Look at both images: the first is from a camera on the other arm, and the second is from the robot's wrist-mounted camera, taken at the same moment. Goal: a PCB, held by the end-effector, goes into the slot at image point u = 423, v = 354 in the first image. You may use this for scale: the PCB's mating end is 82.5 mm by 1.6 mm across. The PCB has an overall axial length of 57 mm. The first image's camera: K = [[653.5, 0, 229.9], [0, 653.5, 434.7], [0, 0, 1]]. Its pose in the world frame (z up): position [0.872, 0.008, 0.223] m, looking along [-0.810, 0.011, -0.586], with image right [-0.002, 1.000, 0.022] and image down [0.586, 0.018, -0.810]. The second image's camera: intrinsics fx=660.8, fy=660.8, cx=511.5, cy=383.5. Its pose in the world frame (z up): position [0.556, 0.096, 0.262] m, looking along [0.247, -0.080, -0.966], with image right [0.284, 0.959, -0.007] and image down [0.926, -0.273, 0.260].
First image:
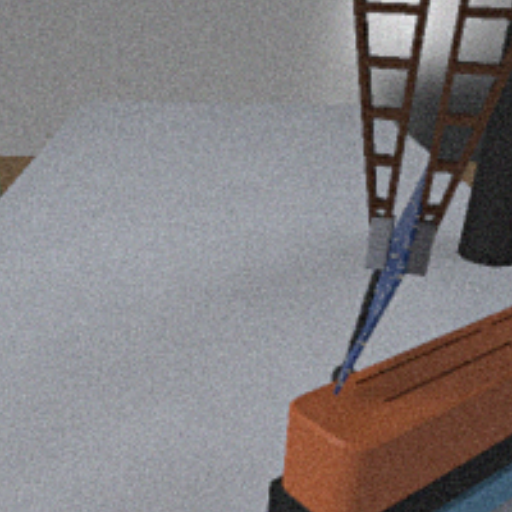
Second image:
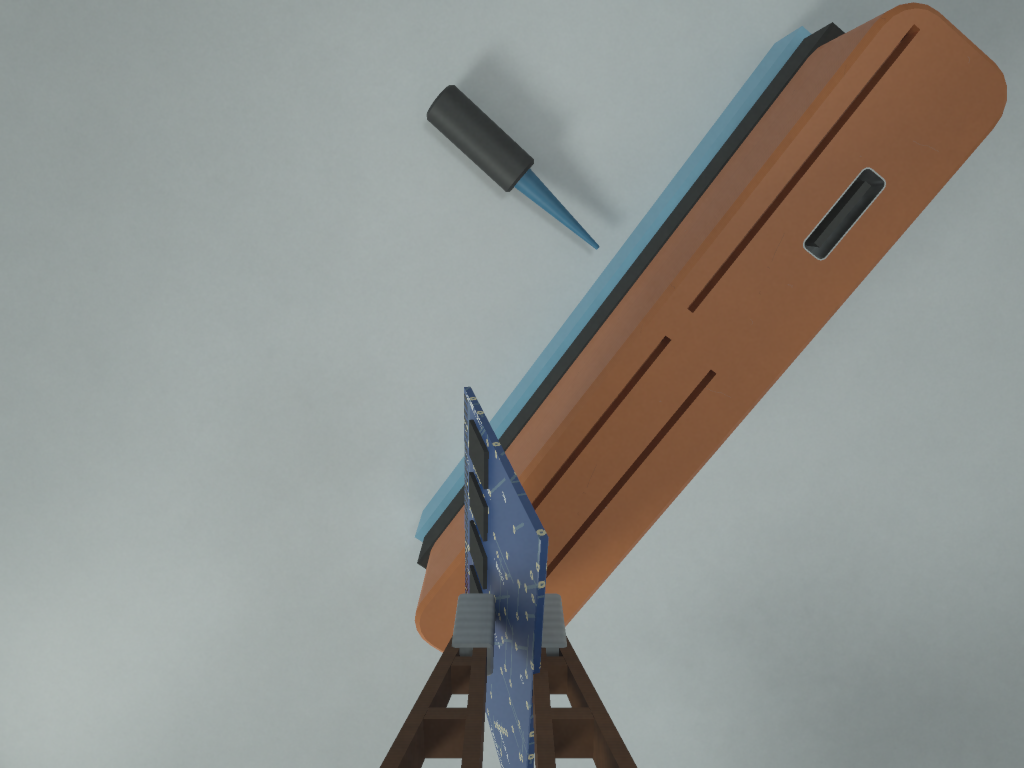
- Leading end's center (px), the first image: (356, 328)
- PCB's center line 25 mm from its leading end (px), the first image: (381, 280)
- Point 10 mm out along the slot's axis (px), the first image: (427, 333)
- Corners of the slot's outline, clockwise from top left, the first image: (356, 381), (477, 329), (481, 330), (360, 383)
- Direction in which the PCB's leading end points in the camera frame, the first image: [-0.24, 0.60, 0.76]
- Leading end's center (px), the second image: (467, 526)
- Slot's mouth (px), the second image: (573, 456)
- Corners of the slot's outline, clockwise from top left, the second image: (661, 339), (667, 344), (493, 562), (487, 558)
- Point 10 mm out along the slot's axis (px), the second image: (576, 470)
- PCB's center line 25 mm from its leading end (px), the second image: (491, 593)
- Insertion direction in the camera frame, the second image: [0.01, -0.26, 0.97]
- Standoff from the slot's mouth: 14 mm
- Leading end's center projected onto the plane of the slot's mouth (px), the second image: (471, 503)
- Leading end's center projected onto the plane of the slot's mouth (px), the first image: (351, 359)
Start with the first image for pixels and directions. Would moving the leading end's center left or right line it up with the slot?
Right
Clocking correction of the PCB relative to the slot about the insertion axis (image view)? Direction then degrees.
CW 36 deg
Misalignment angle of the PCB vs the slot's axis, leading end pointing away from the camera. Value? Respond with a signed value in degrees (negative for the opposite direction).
12
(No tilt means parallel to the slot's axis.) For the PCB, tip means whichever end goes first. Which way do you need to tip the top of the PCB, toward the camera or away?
away
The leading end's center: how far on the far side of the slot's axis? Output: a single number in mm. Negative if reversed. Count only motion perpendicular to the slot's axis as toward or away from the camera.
-14
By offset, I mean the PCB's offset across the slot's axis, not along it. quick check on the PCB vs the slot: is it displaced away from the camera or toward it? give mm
toward the camera, 14 mm
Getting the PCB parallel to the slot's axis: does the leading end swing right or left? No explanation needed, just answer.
Right
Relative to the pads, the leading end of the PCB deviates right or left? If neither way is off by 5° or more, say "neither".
Left
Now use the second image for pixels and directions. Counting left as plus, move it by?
-29 mm
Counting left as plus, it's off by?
29 mm
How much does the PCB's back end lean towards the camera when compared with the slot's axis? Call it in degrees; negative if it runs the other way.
-12
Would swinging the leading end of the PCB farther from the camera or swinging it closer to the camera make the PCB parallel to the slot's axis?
Farther
